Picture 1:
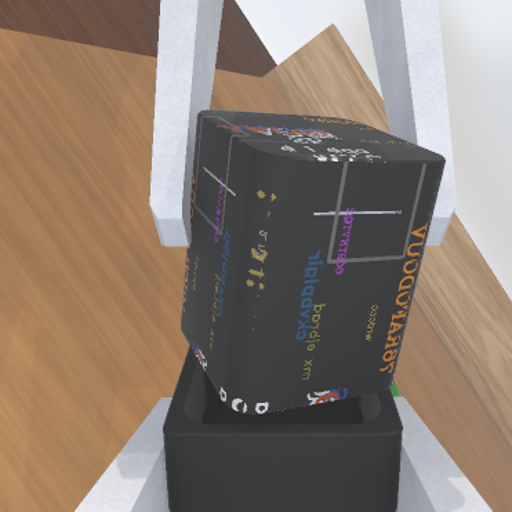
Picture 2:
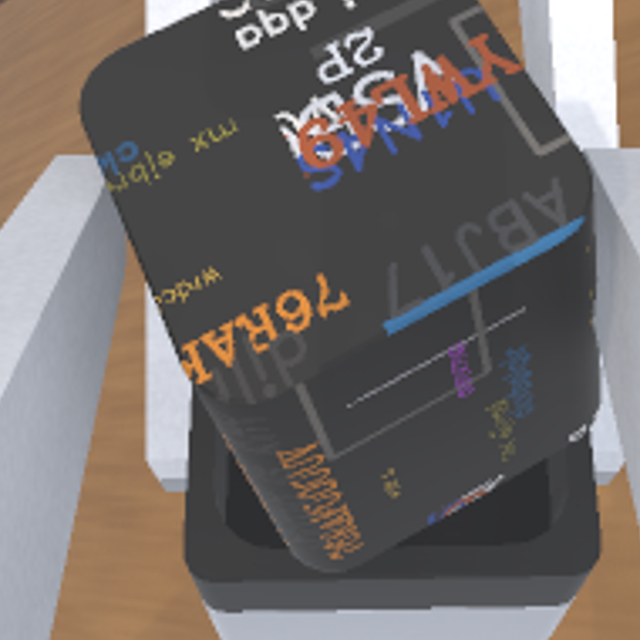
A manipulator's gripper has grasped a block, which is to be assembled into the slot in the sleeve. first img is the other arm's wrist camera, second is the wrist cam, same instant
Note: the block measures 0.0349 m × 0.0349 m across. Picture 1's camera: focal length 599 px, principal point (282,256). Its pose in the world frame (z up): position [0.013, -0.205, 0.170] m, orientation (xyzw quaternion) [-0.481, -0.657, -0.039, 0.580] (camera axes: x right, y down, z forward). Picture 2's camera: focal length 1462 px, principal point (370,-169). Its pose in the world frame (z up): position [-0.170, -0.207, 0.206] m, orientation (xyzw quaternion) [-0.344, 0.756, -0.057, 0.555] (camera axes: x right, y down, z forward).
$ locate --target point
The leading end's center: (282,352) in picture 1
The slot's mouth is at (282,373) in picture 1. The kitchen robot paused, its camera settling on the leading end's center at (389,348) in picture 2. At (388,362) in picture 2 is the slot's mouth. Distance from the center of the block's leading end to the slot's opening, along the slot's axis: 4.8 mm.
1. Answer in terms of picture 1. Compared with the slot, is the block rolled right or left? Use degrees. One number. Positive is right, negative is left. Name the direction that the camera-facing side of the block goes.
26
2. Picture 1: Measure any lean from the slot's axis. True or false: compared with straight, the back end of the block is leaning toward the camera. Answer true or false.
true
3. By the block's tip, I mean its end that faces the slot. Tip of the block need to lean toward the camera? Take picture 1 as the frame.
Yes
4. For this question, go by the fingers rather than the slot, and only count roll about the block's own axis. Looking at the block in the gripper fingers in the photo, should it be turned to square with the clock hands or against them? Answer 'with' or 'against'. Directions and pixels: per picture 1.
with
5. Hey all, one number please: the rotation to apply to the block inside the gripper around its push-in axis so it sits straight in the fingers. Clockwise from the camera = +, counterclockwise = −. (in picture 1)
25°
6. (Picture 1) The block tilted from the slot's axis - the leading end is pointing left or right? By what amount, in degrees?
Left, 8 degrees
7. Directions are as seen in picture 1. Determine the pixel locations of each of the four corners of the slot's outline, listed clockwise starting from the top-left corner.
(204,335), (360,335), (386,424), (179,424)
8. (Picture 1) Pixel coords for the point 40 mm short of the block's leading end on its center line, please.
(312,157)
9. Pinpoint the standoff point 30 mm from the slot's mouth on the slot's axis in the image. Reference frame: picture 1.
(282,230)
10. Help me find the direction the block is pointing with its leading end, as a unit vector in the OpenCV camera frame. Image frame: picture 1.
[-0.13, 0.92, 0.37]
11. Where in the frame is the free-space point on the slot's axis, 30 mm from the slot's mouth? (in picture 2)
(393,258)
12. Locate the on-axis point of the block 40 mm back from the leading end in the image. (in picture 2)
(331,161)
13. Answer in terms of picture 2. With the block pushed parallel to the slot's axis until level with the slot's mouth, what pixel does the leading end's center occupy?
(388,363)
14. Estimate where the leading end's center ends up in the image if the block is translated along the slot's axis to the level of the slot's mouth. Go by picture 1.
(282,373)
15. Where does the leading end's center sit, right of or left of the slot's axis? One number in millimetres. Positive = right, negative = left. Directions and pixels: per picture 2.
0.0
